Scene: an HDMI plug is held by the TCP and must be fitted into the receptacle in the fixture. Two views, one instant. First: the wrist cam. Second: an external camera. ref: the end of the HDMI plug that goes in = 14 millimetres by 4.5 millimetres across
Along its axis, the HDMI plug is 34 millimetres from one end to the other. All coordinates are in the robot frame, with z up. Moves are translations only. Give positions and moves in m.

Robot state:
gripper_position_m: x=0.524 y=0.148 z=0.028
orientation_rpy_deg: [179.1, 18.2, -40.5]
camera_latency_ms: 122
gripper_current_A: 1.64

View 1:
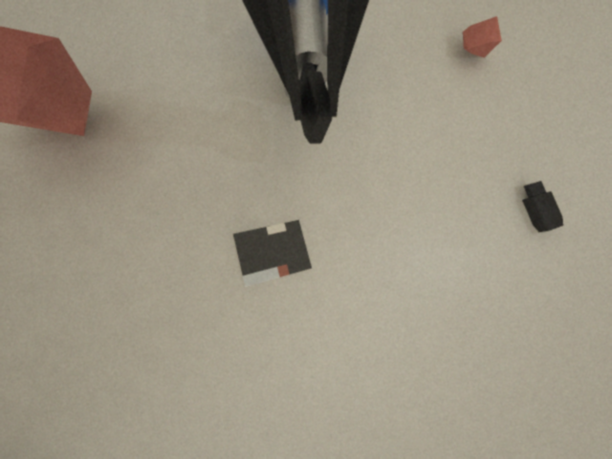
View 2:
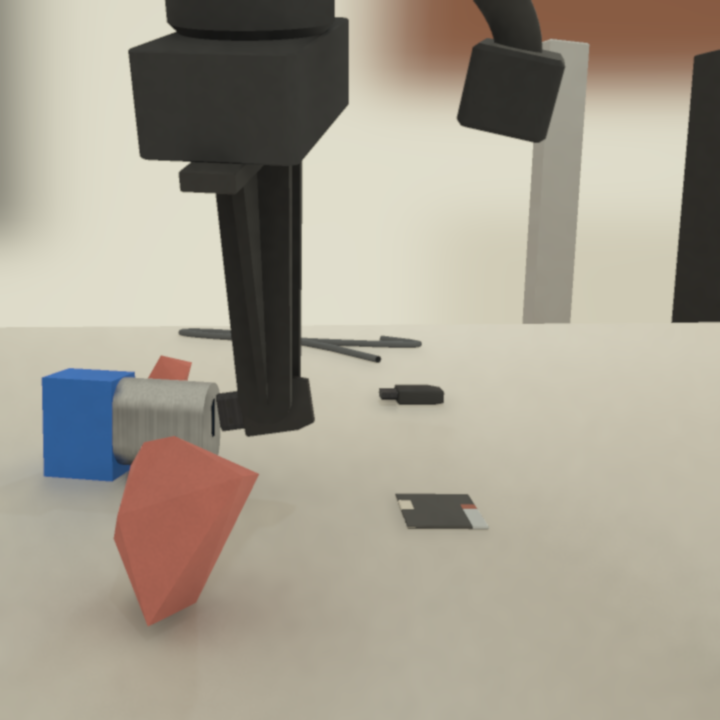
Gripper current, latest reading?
1.64 A
